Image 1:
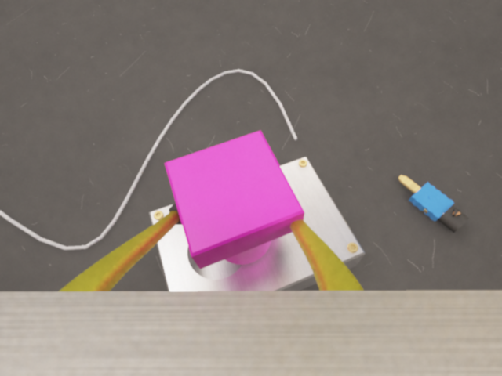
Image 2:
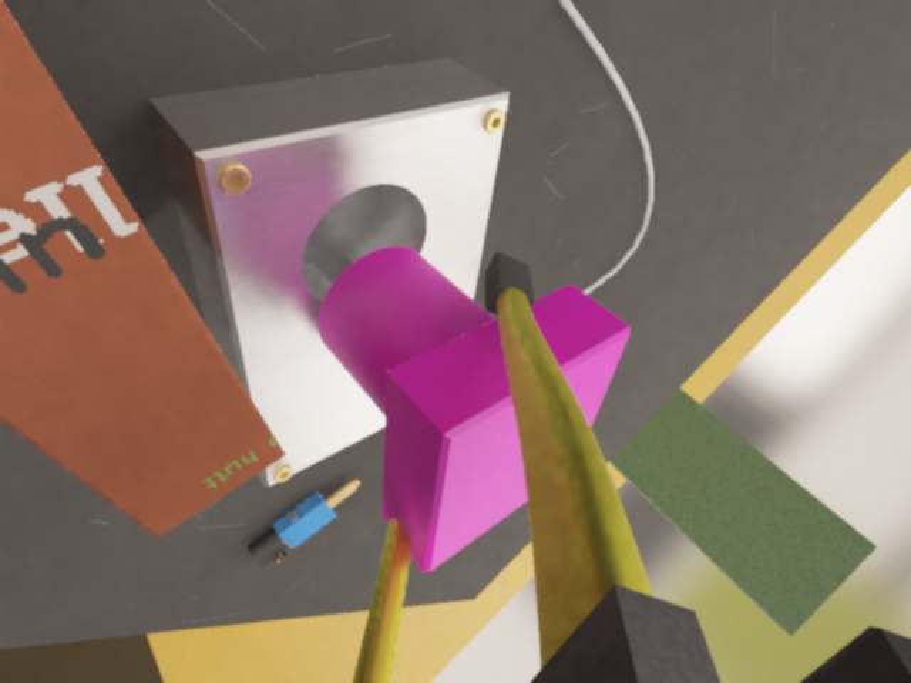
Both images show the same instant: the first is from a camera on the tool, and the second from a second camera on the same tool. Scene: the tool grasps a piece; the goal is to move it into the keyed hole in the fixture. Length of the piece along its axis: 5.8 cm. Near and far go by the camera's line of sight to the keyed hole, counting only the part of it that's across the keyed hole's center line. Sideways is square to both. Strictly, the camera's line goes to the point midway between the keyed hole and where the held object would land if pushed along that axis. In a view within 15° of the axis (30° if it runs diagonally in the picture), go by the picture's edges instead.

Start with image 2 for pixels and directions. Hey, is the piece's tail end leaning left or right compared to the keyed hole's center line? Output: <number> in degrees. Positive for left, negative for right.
-2
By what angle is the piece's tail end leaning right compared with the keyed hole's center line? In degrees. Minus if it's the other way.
2
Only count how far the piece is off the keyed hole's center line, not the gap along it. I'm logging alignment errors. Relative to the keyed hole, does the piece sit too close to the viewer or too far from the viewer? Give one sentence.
It sits too far from the viewer.
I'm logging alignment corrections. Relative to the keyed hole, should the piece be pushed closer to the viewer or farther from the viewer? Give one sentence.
It should be pushed closer to the viewer.
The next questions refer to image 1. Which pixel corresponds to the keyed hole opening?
(217, 249)
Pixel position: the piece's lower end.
(242, 236)
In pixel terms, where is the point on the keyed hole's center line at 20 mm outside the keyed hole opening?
(211, 236)
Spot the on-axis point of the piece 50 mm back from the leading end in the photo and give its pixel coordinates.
(232, 194)
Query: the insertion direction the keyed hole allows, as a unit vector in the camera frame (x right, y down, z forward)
[0.03, 0.53, 0.84]
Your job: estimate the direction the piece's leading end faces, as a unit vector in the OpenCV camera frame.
[0.06, 0.54, 0.84]
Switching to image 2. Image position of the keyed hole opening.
(368, 249)
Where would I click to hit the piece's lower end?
(374, 301)
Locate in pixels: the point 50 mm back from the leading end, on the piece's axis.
(500, 428)
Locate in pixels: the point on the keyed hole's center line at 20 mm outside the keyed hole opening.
(415, 295)
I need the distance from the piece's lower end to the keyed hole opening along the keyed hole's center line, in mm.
1.5 mm
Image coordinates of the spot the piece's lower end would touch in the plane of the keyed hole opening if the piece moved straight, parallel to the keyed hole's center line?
(371, 298)
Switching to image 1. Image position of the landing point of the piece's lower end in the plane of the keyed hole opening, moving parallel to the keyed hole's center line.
(242, 237)
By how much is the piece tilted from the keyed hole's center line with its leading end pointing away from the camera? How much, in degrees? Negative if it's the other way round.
-1
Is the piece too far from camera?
Yes
